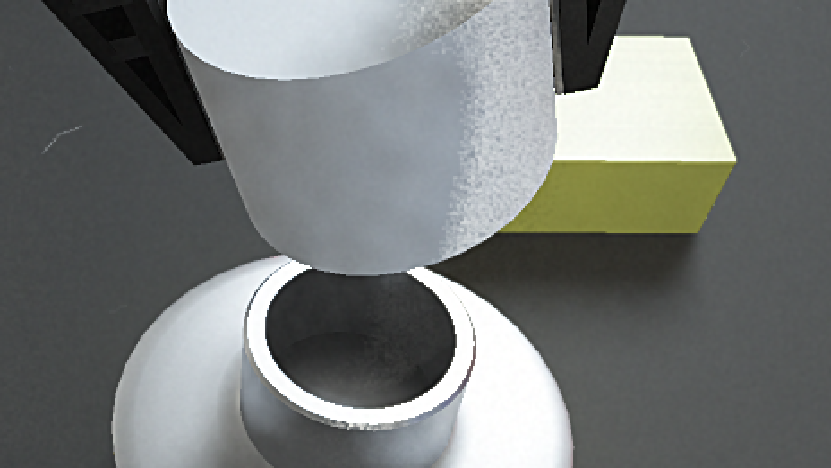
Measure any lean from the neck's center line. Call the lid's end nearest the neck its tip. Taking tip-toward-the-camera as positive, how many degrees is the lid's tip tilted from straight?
-4 degrees
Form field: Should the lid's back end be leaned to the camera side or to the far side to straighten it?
The back end should be leaned 4° to the far side.
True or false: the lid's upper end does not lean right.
true
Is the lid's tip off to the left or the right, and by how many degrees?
The right, 18°
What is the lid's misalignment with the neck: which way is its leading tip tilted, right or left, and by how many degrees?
Right, 18 degrees
